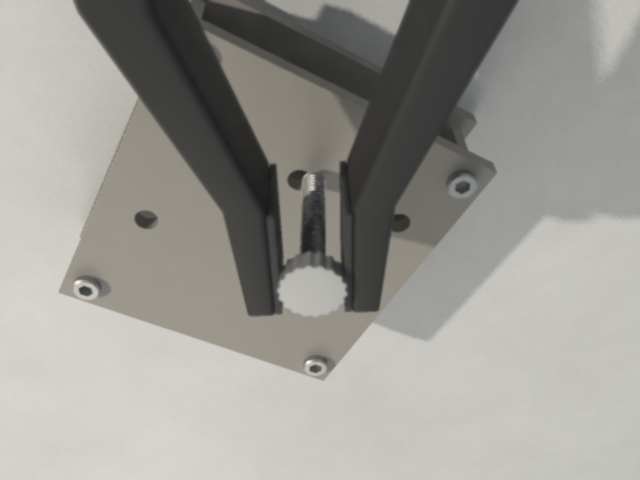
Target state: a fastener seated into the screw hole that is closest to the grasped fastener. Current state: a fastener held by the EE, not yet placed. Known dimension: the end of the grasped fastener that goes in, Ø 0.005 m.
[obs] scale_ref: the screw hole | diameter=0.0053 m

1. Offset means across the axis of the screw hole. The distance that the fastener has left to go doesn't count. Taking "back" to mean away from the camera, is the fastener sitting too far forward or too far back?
too far forward
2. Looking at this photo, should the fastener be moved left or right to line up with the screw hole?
It should be moved left.
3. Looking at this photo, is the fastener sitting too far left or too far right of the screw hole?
It's sitting too far right.
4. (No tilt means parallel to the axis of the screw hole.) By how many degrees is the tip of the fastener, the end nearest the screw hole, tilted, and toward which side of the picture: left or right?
2° to the right
